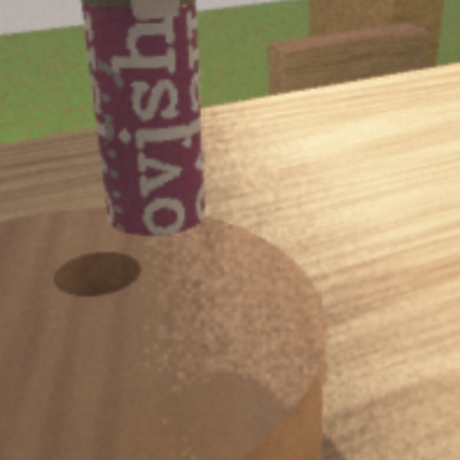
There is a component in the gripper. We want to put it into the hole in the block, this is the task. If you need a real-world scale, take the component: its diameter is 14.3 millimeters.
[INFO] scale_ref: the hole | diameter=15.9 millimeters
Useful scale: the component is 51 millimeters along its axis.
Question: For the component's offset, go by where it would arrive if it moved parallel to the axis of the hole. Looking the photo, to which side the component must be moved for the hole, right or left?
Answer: Left

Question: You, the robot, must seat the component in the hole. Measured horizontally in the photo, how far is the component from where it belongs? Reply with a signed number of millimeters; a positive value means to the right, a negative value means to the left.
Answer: +11 mm

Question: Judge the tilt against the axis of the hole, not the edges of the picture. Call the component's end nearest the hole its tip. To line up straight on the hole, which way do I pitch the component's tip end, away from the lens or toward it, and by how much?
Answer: Away from the lens, 4°

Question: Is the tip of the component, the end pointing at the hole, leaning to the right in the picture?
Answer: No

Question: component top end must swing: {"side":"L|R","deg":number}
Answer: {"side":"L","deg":2}

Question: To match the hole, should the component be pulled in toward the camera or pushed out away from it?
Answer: Pushed out
